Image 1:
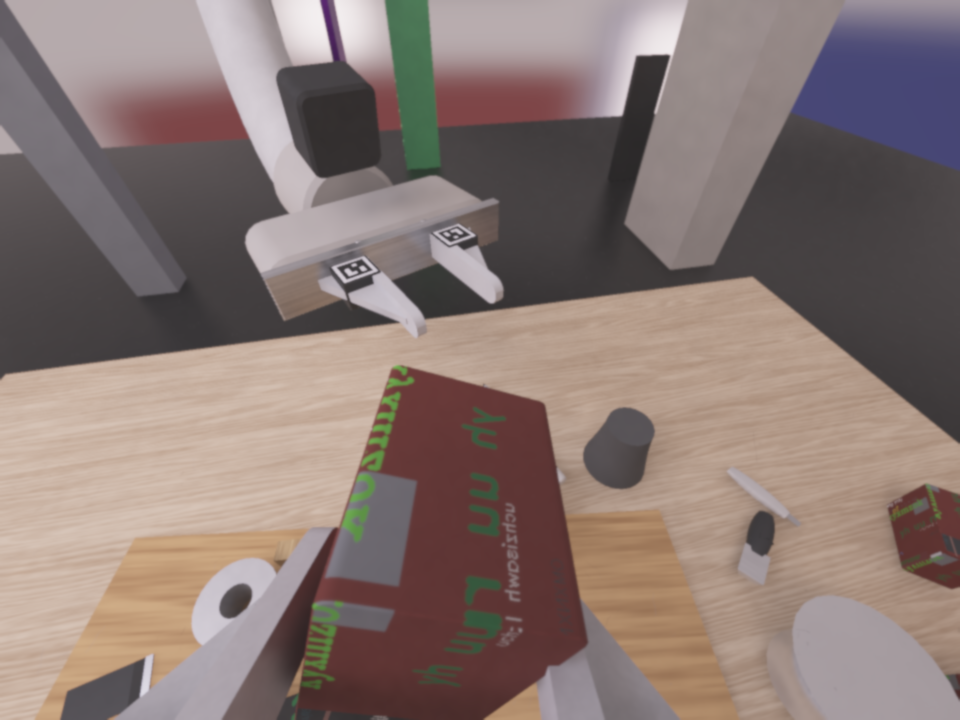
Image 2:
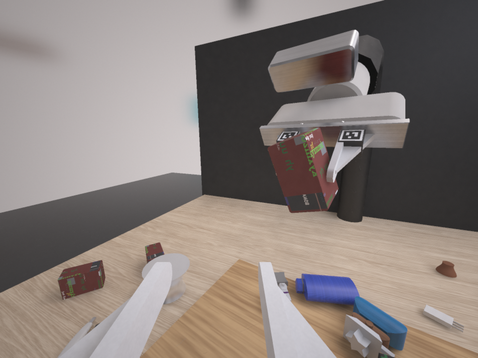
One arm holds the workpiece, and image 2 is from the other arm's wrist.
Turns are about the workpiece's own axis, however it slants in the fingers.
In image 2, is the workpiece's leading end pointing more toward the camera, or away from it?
toward

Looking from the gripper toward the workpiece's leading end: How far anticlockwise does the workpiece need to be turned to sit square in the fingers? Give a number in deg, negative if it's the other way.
18
